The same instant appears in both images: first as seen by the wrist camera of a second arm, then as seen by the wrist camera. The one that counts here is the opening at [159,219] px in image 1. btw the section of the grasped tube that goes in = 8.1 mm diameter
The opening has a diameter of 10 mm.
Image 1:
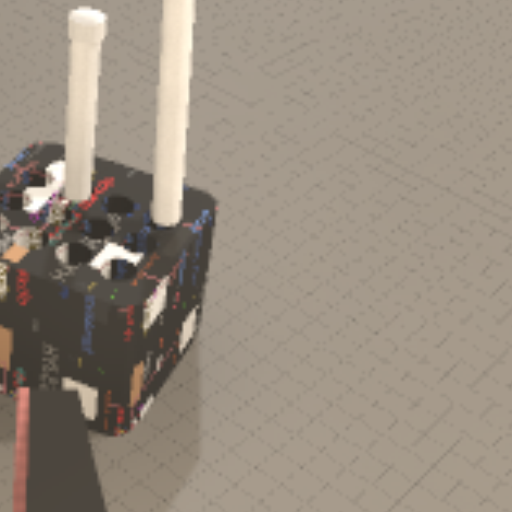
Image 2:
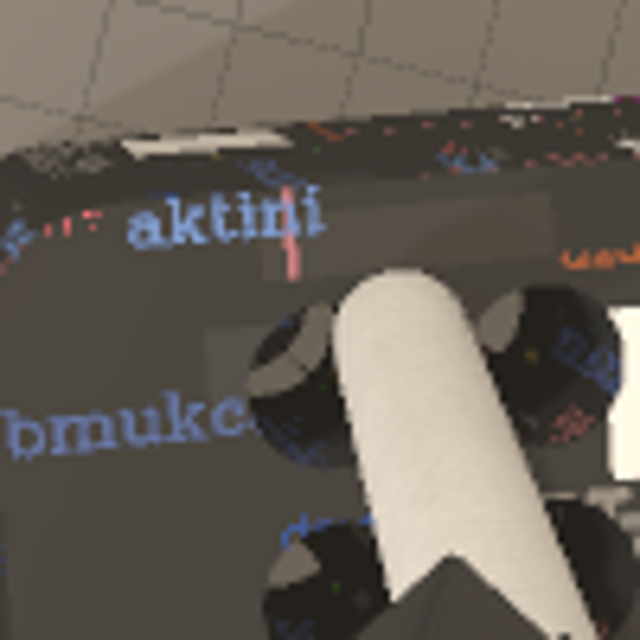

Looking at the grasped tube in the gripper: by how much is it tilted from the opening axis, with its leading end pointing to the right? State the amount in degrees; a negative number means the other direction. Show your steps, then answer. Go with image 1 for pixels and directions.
Leading end at (165, 219)
50 mm back along its center line: (176, 49)
If it were straight, that would be at (183, 60)
The difference has a component of 8.0 px to the left
At about 3.84 px/mm, that's 8.0 / 3.84 = 2.1 mm
Its tail end leans asin(2.1 / 50) = 2° that way, so its leading end points to the right
Answer: 2

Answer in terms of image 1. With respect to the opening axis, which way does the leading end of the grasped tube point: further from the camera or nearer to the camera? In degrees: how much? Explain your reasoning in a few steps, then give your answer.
If it were straight, the grasped tube would be seen about 55° from end-on
It's seen about 62° from end-on
Its tail end leans 62 - 55 = 7° further from the camera, so its leading end points nearer to the camera
Answer: 7° nearer

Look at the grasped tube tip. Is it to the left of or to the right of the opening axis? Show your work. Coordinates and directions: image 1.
Leading end at (165, 219), opening at (159, 219)
Gap along the axis ≈ 3.6 mm
Pushed straight in, it lands at (164, 229)
Its miss has a component of 6.2 px to the right
Scale that way ≈ 3.54 px/mm
Offset = 6.2 / 3.54 = 1.8 mm
Answer: right

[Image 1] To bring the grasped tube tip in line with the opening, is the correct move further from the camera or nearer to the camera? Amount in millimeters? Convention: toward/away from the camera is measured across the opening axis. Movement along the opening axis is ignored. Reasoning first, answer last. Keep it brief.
Leading end at (165, 219), opening at (159, 219)
Gap along the axis ≈ 3.6 mm
Pushed straight in, it lands at (164, 229)
Its miss has a component of 9.8 px nearer to the camera
Scale that way ≈ 2.07 px/mm
Offset = 9.8 / 2.07 = 4.7 mm
Answer: 4.7 mm further
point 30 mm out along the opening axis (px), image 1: (169, 129)
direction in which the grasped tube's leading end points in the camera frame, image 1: [-0.02, 0.94, 0.33]
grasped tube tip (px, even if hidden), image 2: (399, 334)
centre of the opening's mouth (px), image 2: (330, 386)
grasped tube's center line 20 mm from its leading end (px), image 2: (425, 414)
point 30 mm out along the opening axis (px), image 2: (417, 465)
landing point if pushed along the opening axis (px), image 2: (389, 326)

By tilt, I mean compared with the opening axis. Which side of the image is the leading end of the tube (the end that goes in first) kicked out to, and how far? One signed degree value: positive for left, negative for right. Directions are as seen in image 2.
-6°
